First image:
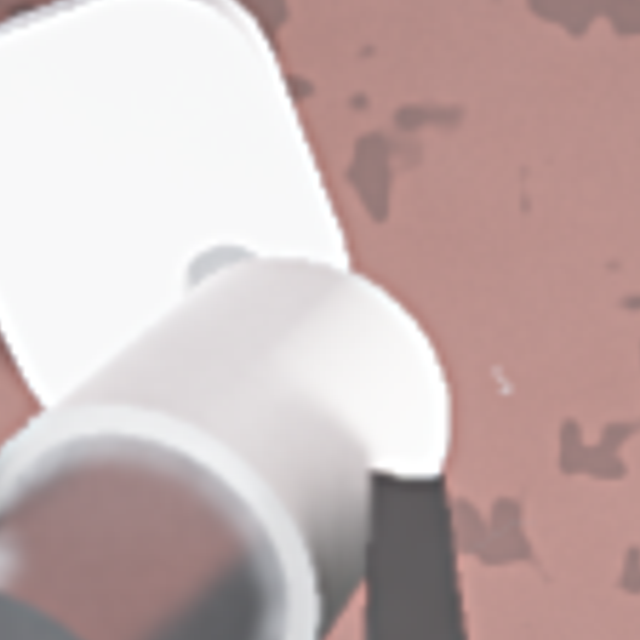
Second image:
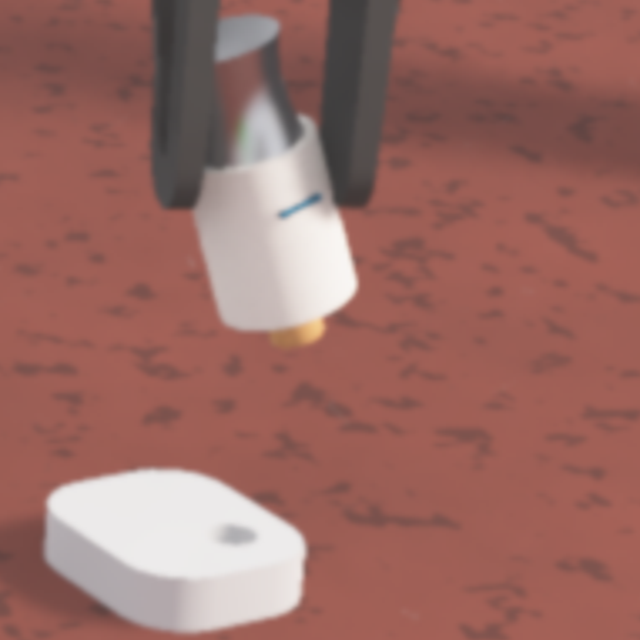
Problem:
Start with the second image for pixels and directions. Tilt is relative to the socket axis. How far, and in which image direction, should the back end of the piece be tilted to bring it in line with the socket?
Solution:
17° to the right
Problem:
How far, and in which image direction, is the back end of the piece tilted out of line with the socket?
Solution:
17° to the left
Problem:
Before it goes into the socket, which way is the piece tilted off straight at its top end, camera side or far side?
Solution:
Camera side
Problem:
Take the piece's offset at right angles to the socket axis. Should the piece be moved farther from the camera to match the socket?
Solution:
No
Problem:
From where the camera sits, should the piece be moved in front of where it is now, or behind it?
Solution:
in front
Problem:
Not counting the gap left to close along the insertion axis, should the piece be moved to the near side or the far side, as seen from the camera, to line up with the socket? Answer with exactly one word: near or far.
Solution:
near
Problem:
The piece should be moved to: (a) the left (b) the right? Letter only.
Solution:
a
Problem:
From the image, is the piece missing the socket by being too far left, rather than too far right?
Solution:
No
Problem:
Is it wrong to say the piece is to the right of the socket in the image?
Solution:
No
